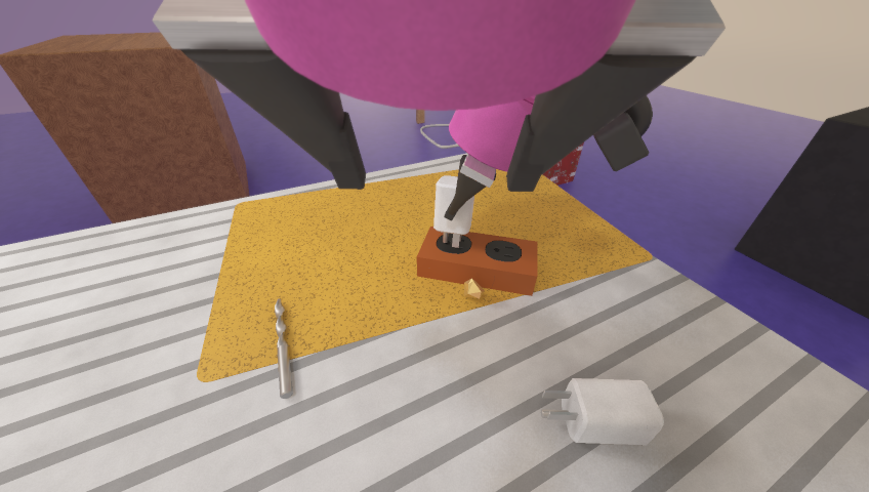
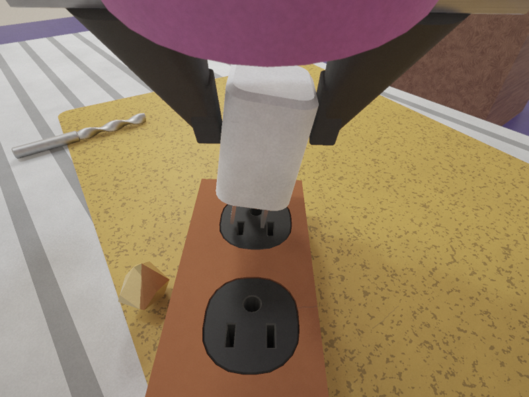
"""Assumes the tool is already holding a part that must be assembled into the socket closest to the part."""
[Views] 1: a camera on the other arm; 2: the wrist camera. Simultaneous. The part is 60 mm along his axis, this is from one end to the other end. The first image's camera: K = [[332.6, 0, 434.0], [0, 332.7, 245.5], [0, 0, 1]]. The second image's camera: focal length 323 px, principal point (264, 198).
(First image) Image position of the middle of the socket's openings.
(453, 243)
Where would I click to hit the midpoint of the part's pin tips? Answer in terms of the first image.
(451, 243)
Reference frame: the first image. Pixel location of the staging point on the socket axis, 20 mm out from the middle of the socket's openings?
(454, 225)
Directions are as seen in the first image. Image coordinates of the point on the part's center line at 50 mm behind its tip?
(455, 192)
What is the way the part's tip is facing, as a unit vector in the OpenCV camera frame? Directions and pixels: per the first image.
[-0.05, 0.87, 0.48]
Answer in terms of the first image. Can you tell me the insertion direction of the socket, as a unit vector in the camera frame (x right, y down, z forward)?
[0.00, 0.79, 0.61]
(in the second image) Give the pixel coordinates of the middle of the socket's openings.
(255, 219)
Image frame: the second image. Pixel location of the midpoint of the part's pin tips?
(247, 212)
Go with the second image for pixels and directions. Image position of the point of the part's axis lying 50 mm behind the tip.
(268, 106)
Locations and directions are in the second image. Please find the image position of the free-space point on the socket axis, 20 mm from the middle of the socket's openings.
(255, 183)
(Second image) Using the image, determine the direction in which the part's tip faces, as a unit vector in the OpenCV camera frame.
[-0.17, 0.74, 0.65]
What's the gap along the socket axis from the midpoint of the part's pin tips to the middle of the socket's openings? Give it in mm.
2 mm
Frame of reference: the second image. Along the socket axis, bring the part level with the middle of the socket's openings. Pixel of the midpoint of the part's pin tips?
(248, 216)
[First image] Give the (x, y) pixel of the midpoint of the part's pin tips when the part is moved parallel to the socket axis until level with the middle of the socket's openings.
(451, 245)
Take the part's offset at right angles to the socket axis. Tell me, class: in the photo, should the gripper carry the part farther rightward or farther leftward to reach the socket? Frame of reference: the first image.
It should carry it farther rightward.
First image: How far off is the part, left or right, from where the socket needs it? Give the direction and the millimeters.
3 mm left
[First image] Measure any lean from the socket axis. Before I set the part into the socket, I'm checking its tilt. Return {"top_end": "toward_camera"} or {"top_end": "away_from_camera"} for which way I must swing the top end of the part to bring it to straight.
{"top_end": "toward_camera"}
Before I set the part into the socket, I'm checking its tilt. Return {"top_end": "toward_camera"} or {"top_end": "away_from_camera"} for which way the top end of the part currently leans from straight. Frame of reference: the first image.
{"top_end": "away_from_camera"}
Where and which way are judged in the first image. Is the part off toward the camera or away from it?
toward
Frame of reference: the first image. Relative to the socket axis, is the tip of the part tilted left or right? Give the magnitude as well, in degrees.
Left, 2°
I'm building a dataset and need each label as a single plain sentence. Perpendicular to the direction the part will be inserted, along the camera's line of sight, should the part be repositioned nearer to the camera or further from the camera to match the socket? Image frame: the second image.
It should be repositioned nearer to the camera.
